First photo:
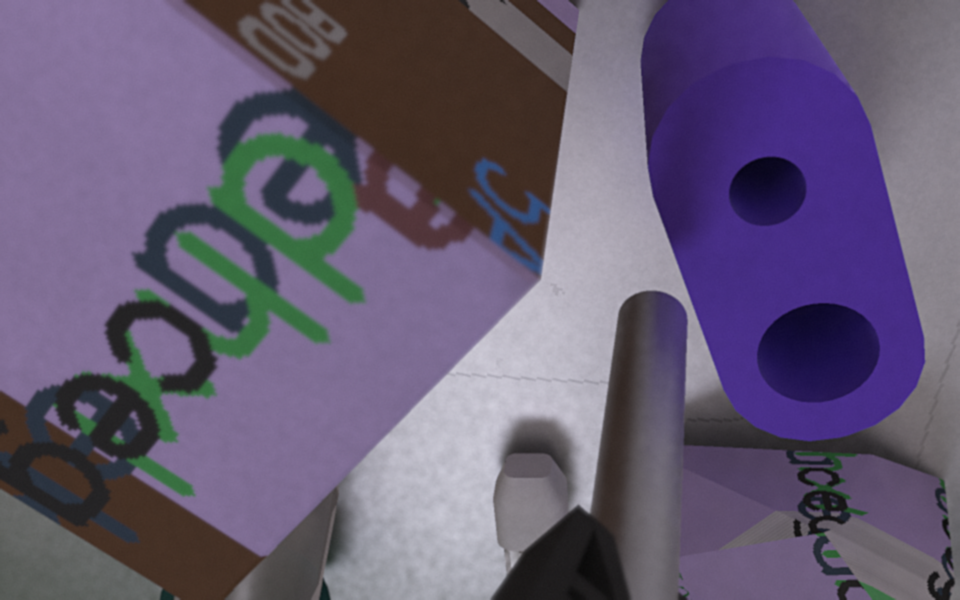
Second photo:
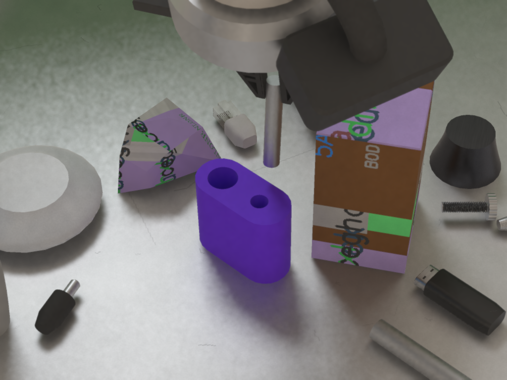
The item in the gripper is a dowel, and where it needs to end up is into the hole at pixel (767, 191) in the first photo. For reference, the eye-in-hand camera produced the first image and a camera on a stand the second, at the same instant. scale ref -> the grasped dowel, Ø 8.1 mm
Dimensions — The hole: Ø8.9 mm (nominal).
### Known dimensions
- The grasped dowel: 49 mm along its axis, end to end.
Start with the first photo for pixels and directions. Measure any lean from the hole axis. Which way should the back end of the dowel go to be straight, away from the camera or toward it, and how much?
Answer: Toward the camera, 2 degrees.

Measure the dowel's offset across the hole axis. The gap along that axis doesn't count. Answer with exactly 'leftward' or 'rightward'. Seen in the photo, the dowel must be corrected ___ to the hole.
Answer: rightward

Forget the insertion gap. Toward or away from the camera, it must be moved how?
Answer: Toward the camera

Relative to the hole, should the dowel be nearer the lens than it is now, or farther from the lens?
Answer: Nearer

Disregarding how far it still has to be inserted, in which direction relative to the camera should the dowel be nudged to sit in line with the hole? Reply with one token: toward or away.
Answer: toward

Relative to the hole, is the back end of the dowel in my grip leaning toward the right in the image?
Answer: No

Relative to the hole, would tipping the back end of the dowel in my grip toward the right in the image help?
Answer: Yes
